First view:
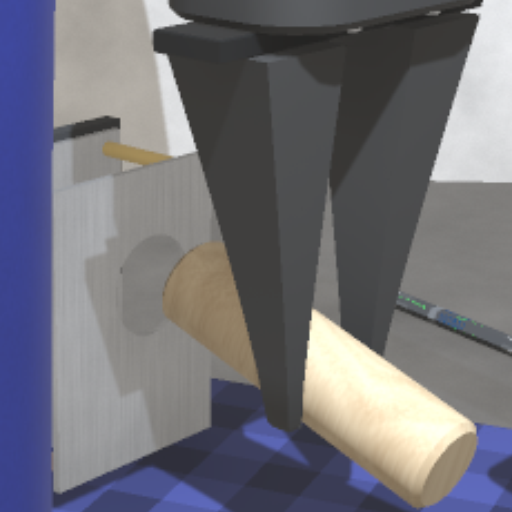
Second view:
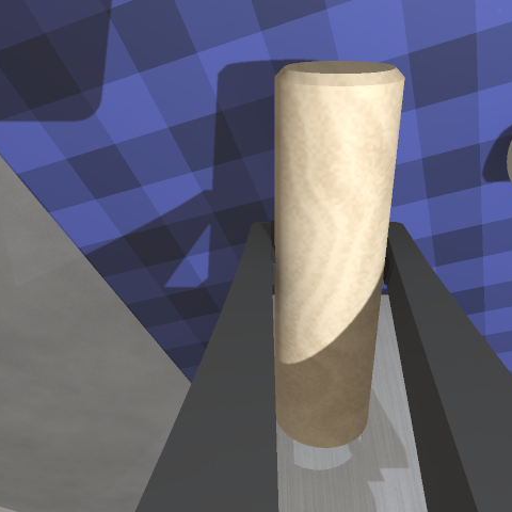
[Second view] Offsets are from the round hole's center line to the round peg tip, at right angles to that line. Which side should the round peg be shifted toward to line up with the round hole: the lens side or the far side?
the far side

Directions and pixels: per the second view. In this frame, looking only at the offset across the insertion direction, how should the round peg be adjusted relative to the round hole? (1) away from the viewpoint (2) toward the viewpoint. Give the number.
1

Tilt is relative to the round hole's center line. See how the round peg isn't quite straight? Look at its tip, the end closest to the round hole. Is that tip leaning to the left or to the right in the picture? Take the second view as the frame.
Right

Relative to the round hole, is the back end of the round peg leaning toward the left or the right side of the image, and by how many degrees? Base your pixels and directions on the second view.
Toward the left side, 5 degrees

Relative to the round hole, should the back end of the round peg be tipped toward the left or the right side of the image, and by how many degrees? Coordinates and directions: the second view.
Toward the right side, 5 degrees

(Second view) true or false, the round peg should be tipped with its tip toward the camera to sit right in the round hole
false

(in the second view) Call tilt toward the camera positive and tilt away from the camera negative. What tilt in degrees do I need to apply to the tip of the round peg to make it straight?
-18°

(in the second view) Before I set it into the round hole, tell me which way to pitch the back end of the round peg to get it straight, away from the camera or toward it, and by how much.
Toward the camera by 18°

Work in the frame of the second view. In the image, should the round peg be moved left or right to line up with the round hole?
Left

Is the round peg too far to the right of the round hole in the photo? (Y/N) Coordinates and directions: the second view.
Y
